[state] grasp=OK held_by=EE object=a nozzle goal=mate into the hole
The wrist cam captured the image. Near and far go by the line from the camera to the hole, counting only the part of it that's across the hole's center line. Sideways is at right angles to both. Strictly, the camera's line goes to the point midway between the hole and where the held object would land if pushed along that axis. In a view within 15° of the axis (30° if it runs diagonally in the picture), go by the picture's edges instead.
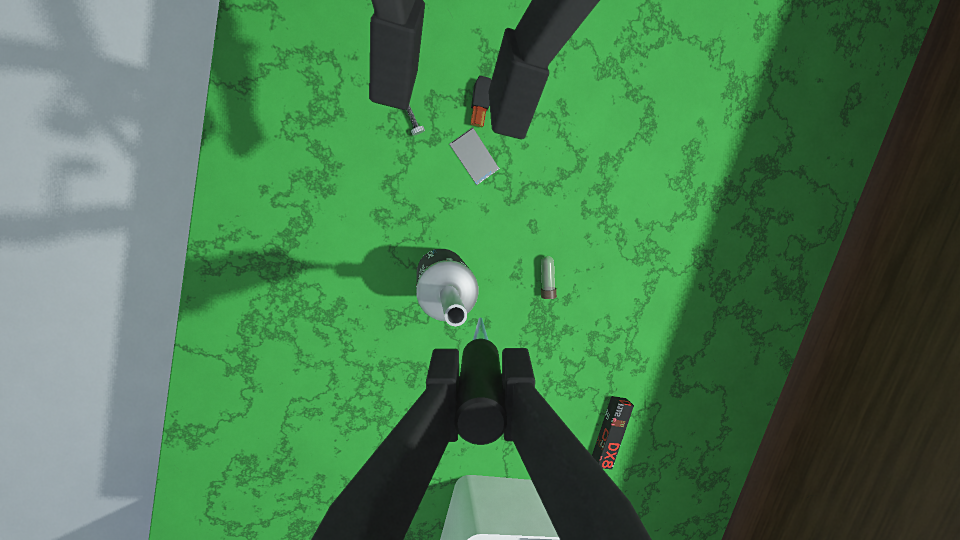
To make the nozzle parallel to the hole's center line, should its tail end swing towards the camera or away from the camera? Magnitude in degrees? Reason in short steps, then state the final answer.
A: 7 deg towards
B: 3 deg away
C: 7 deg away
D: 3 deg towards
If it were straight, the nozzle would be seen about 21° from end-on
It's seen about 18° from end-on
Its tail end leans 21 - 18 = 3° towards the camera, so its leading end points away from the camera
So: B

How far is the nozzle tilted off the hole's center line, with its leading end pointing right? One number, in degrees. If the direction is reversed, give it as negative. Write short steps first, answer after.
Leading end at [480, 318]
50 mm back along its center line: [480, 356]
If it were straight, that would be at [500, 356]
The difference has a component of 18.7 px left
At about 2.39 px/mm, that's 18.7 / 2.39 = 7.8 mm
Its tail end leans asin(7.8 / 50) = 9° that way, so its leading end points right
So: +9

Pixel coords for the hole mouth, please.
[455, 315]

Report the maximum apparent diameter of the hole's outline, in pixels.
17

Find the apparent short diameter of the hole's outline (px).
16

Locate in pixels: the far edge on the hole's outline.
[459, 322]

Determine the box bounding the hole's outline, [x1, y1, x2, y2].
[447, 307, 464, 323]

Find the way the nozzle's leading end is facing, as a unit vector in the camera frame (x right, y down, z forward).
[-0.02, -0.19, 0.98]

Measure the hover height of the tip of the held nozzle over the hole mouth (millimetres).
15.3

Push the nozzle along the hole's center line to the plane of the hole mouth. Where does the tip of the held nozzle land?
[476, 310]

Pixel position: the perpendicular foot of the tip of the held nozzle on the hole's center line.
[458, 323]
